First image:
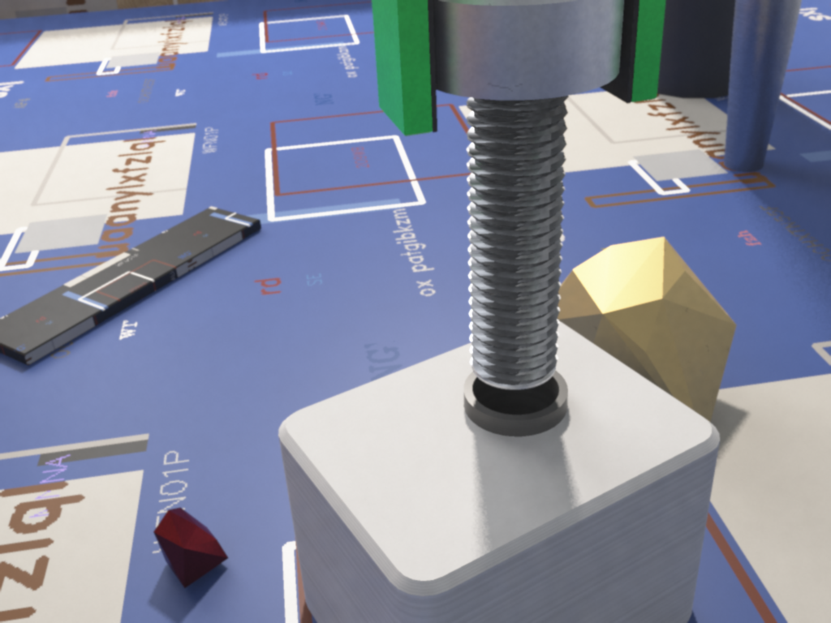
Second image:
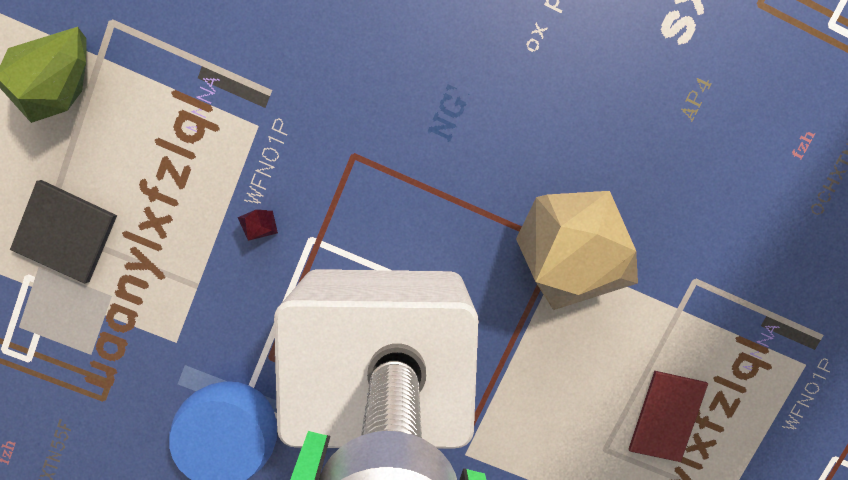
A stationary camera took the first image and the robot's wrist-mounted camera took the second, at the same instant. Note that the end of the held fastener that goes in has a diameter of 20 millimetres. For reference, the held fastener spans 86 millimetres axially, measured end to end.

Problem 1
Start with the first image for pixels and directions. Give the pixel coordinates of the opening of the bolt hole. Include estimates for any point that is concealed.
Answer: (515, 388)
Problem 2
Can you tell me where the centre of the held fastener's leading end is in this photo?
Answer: (513, 366)
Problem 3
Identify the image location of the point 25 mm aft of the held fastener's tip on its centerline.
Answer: (514, 270)
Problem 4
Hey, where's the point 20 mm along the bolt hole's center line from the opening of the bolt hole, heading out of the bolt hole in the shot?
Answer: (516, 315)
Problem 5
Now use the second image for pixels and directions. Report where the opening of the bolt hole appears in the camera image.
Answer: (396, 375)
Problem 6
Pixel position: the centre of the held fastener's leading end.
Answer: (394, 383)
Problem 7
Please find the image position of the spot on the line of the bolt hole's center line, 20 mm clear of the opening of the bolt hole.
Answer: (395, 398)
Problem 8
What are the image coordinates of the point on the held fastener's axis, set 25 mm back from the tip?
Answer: (392, 415)
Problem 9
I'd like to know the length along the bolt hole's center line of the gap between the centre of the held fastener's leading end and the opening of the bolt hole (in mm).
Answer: 6.7 mm
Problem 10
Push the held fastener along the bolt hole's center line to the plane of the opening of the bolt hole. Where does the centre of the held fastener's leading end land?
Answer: (394, 376)
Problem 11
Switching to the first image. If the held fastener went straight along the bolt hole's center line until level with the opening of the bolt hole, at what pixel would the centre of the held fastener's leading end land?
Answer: (513, 390)
